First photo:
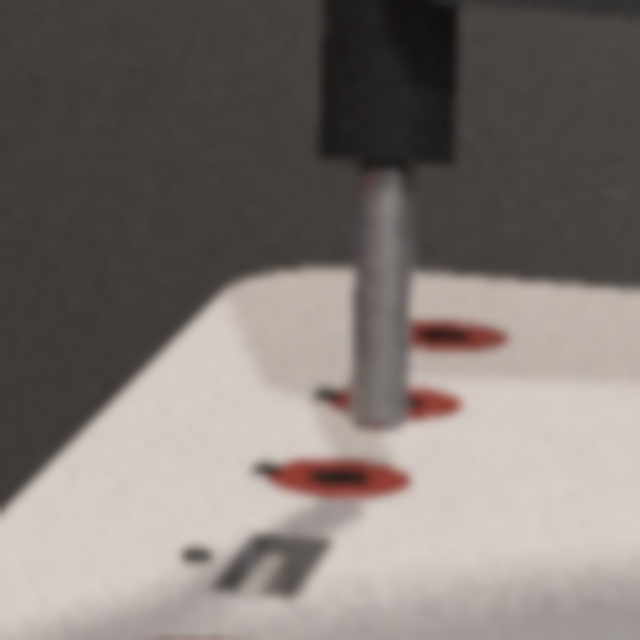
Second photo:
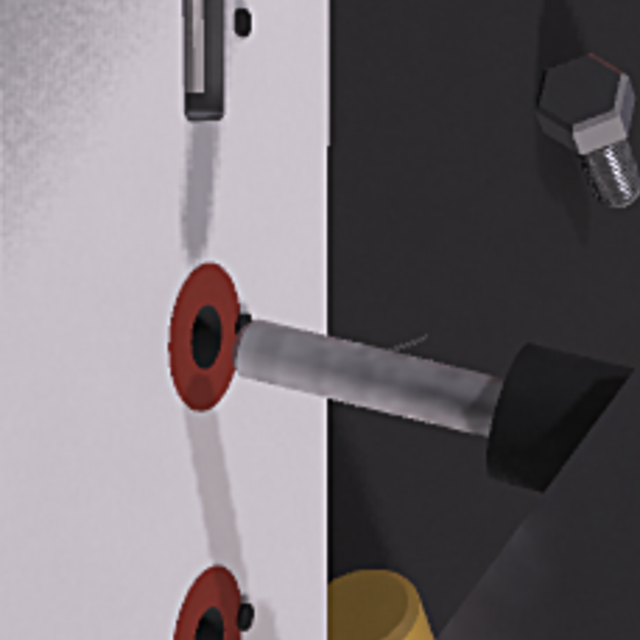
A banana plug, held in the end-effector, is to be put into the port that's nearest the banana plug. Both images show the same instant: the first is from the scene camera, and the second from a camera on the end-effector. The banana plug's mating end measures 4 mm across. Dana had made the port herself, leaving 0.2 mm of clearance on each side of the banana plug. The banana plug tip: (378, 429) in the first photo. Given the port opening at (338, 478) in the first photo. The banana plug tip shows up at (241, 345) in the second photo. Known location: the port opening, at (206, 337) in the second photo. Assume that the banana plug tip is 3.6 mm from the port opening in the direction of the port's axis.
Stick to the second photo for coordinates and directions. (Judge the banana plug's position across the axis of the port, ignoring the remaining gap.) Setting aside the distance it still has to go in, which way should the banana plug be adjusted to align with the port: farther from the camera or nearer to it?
Farther
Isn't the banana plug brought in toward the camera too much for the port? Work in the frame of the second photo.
Yes
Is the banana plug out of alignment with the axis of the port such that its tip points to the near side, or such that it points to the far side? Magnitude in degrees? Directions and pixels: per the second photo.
near side, 4°
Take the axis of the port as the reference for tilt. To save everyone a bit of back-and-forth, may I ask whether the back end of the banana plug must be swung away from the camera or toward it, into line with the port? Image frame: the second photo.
Toward
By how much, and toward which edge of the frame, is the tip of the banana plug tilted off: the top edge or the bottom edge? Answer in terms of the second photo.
10° toward the top edge
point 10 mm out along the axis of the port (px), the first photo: (342, 333)
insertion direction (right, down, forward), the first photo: [-0.02, 1.00, 0.06]
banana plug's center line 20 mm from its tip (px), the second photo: (541, 418)
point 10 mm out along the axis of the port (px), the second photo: (355, 346)
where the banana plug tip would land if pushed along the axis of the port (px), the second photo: (186, 342)
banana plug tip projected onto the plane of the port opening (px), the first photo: (377, 482)
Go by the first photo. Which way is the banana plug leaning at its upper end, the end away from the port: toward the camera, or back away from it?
Back away from it
